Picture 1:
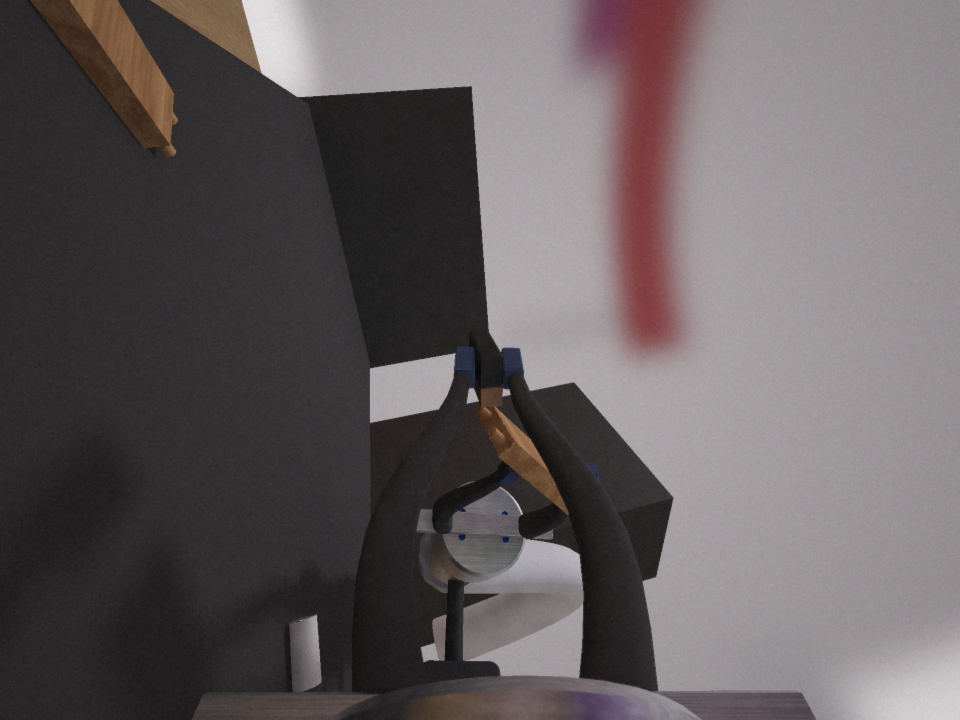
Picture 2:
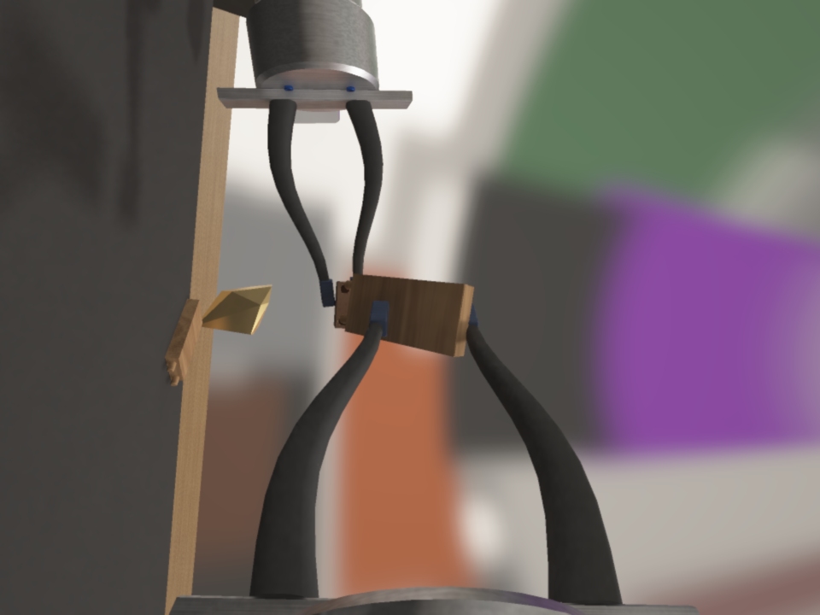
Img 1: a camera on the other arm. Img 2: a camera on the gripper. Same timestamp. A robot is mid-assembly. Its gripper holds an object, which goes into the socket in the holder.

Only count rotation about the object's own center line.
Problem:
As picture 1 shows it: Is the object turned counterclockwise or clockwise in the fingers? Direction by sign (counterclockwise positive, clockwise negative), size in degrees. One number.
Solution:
11.7
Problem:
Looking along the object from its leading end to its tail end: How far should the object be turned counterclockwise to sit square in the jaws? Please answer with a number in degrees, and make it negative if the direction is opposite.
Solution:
-11.7
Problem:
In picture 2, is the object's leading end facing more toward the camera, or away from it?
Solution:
away
